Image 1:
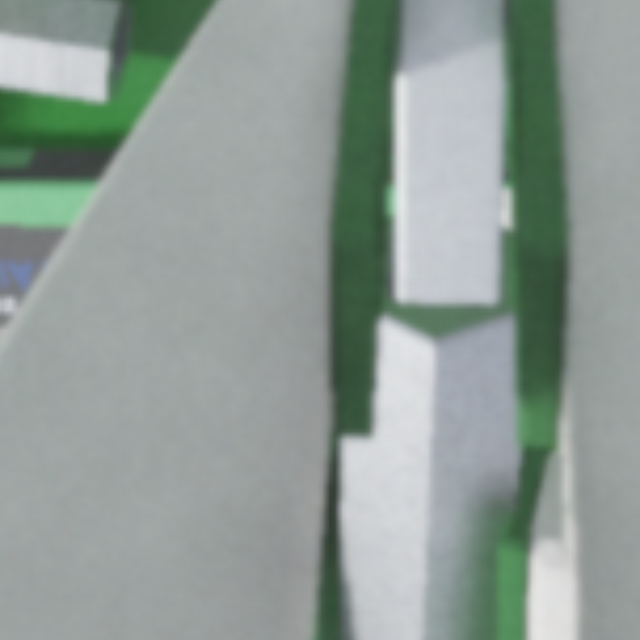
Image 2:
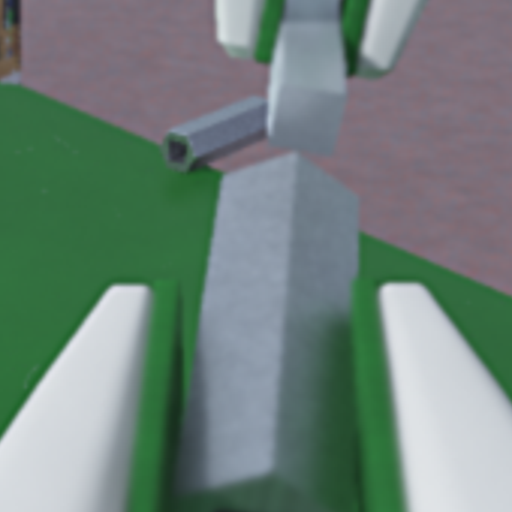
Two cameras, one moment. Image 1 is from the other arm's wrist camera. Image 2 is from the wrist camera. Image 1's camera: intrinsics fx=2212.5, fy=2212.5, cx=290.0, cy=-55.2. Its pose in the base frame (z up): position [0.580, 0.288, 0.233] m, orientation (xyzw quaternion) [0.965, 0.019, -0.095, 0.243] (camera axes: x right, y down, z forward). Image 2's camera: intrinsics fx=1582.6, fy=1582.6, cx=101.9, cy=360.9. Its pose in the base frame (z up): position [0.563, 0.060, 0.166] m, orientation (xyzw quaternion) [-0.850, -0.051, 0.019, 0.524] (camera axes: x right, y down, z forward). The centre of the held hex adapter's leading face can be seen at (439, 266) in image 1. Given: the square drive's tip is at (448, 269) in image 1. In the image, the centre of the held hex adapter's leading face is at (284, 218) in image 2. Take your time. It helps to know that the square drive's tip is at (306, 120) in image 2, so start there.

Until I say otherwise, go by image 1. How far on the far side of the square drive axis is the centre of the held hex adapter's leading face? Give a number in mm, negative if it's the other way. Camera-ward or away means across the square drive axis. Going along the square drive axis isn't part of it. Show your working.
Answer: Image 1: leading end at (439, 266), square drive at (448, 269)
Image 2: leading end at (284, 218), square drive at (306, 120)
Let g be the gap along the axis, d the offset away from image 1's camera, and s the offset to the right in image 1
s ≈ -0.6 mm
In image 1 it looks -0.2 mm out along the axis: 0.76 g - 0.66 d = -0.2
In image 2 it looks 8.9 mm out along the axis: 0.38 g + 0.91 d + 0.19 s = 8.9
Solving: g = 6.1 mm, d = 7.4 mm
So: 7.4
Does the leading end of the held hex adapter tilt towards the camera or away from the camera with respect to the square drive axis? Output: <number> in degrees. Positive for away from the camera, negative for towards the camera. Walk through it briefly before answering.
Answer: Leading end at (439, 266)
30 mm back along its center line: (427, 552)
If it were straight, that would be at (434, 572)
The difference has a component of 19.3 px away from the camera
At about 10.27 px/mm, that's 19.3 / 10.27 = 1.9 mm
Its rear end leans asin(1.9 / 30) = 4° that way, so its leading end points towards the camera
So: -4
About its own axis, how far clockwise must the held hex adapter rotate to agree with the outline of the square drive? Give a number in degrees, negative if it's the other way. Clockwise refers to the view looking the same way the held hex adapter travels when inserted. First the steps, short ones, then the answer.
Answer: Across its leading end, its midline runs from (347, 260) to (531, 272)
Matched to the square drive, that would run from (347, 262) to (531, 270)
So it's rolled about 2° counterclockwise
So: 2
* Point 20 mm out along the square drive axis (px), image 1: (444, 493)
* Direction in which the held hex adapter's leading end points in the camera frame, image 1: [-0.01, -0.81, -0.59]
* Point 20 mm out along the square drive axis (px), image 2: (306, 213)
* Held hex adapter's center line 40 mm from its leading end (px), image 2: (260, 489)
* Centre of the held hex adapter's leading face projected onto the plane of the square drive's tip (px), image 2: (284, 190)
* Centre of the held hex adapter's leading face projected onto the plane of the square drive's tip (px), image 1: (440, 195)
